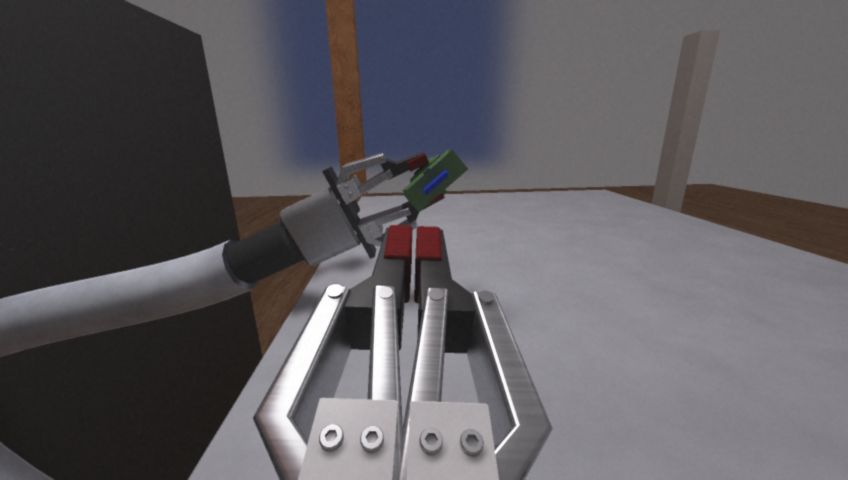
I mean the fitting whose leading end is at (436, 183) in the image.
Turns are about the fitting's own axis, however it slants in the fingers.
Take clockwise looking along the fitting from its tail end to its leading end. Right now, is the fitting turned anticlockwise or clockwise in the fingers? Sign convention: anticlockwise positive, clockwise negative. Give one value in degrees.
-17
